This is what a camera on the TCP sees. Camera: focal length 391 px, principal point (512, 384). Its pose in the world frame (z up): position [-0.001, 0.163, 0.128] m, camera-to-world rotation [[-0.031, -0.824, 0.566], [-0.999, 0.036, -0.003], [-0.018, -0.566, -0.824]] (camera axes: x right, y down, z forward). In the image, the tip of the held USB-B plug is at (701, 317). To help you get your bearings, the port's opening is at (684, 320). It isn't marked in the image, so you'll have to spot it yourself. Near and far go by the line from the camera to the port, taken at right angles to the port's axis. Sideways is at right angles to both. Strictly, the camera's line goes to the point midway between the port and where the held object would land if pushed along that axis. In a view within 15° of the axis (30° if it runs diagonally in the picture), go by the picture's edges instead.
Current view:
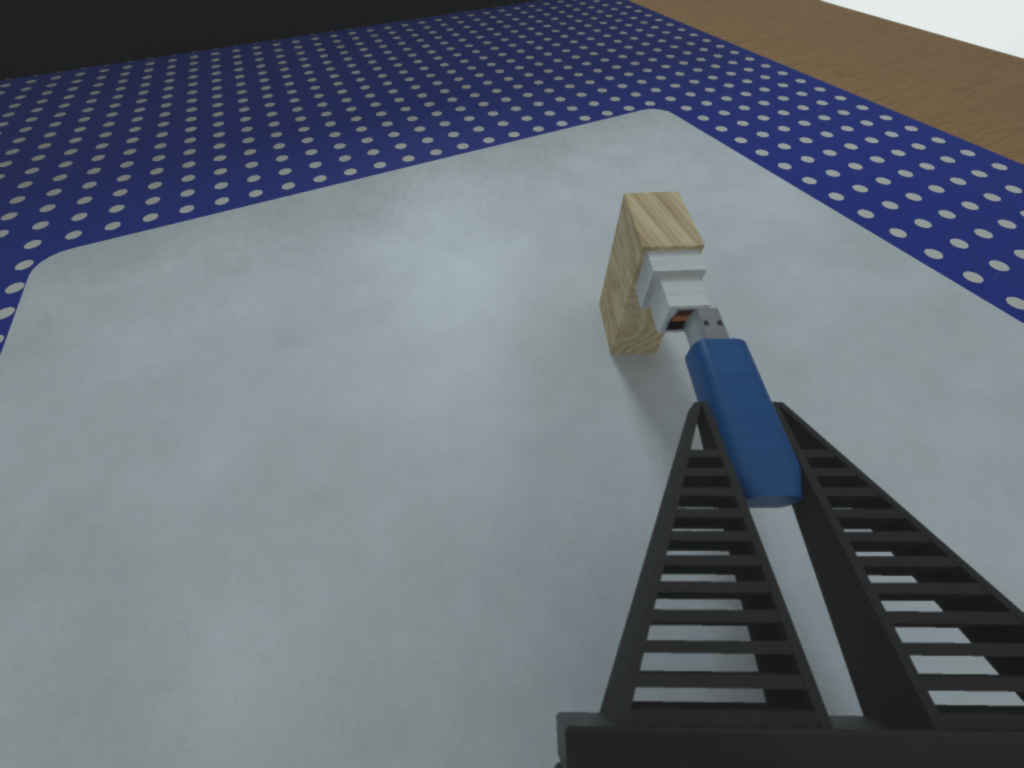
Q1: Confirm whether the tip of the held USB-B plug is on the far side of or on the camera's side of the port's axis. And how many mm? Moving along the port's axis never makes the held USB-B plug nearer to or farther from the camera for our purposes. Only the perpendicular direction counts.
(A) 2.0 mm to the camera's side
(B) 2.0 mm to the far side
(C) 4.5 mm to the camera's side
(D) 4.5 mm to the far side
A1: A

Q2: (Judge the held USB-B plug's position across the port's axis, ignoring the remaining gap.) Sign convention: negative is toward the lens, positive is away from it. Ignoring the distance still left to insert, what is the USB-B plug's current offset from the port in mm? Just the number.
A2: -2.0

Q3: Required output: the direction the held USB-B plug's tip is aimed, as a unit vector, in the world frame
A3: [1.00, -0.04, 0.00]

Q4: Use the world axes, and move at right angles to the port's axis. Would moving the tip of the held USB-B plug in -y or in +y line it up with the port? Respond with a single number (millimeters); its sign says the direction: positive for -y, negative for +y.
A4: -2.7

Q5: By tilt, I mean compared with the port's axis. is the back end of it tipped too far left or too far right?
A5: left

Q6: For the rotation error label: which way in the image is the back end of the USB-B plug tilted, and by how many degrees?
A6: Left, 2°

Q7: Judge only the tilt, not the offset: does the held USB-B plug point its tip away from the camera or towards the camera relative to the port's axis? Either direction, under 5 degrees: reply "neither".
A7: neither

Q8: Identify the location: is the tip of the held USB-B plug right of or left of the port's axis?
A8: right

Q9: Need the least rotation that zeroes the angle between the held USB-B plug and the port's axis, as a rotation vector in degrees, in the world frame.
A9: [0, 0, 2]

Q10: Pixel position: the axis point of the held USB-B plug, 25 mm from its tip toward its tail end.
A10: (729, 391)

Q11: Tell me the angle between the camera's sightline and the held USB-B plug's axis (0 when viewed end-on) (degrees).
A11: 51

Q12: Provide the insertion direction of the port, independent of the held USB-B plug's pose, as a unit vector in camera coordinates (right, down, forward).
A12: [-0.03, -0.82, 0.57]

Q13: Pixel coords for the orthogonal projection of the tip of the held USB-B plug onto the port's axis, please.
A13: (686, 327)

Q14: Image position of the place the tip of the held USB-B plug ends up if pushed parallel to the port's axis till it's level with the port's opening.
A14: (698, 309)
